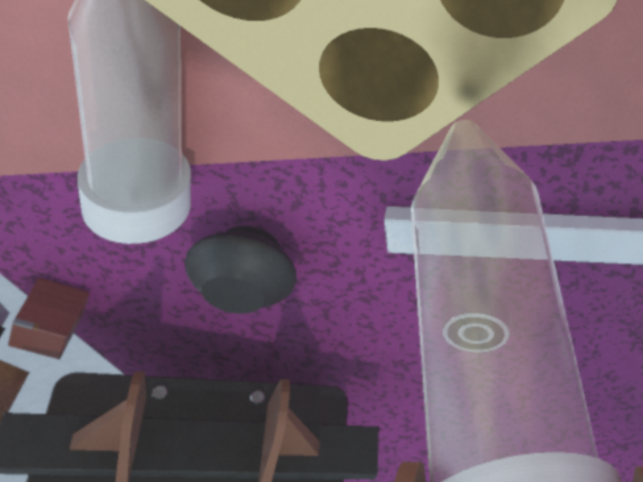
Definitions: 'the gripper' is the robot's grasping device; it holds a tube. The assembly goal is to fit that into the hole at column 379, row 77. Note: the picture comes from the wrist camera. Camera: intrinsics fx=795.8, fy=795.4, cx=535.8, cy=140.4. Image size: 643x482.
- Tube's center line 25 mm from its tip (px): (477, 217)
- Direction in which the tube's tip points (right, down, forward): [-0.16, -0.68, 0.72]
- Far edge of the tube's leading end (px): (461, 141)
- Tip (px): (464, 130)
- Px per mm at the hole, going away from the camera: 3.6
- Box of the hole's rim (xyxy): [318, 27, 438, 121]
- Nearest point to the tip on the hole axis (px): (374, 95)
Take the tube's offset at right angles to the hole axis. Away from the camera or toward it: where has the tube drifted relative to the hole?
Away from it
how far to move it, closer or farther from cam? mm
closer, 5.1 mm
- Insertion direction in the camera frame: [0.01, -0.68, 0.73]
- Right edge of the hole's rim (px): (438, 88)
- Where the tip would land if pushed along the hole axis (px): (466, 111)
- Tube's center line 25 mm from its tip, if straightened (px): (453, 218)
